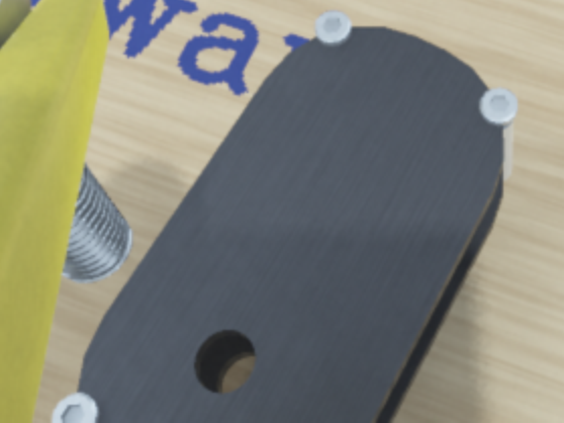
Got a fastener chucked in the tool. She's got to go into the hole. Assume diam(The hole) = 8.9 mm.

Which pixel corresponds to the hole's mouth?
(224,361)
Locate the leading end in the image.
(94,247)
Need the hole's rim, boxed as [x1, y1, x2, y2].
[194, 329, 255, 393]
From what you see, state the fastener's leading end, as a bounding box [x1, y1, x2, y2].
[55, 211, 132, 284]
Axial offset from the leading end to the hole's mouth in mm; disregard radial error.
57 mm
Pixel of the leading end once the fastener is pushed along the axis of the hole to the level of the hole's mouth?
(216,361)
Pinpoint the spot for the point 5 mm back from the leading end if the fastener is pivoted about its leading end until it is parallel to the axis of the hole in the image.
(78,232)
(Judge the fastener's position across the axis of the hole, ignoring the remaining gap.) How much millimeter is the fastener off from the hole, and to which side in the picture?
1 mm to the left
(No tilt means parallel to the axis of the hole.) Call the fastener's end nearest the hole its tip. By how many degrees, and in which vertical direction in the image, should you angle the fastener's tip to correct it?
5° up
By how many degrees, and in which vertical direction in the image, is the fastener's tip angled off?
5° down
